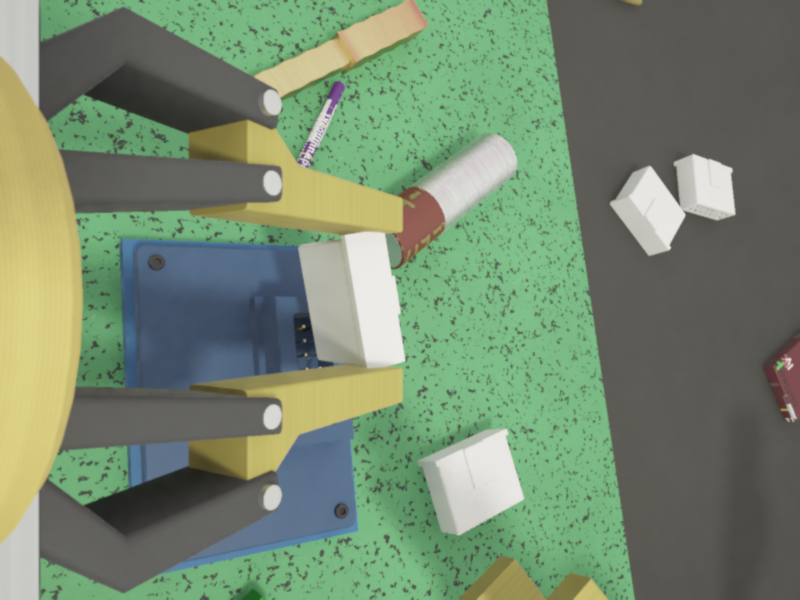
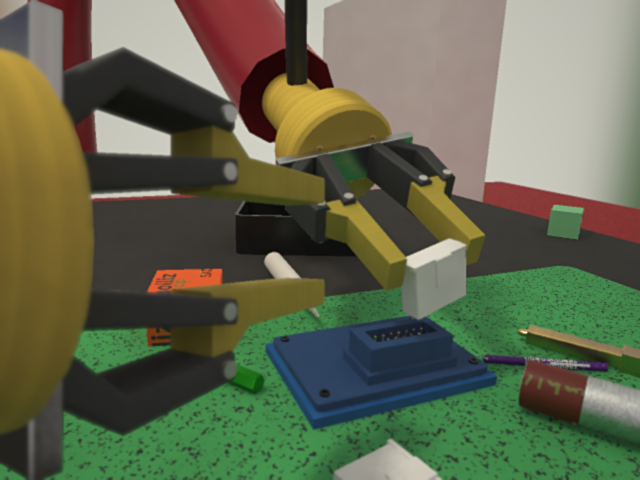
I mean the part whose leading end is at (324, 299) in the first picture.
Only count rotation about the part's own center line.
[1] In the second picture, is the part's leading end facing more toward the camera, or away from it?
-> Away
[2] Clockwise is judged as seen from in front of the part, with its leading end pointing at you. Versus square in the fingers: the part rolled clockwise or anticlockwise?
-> Clockwise
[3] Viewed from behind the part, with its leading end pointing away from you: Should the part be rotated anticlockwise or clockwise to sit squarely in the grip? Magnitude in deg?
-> Clockwise, 11°
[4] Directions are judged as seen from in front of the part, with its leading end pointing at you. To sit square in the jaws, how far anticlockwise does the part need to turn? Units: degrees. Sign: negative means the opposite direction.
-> 11
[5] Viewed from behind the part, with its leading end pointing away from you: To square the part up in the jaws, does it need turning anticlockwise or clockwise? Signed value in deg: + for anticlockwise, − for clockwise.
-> -11
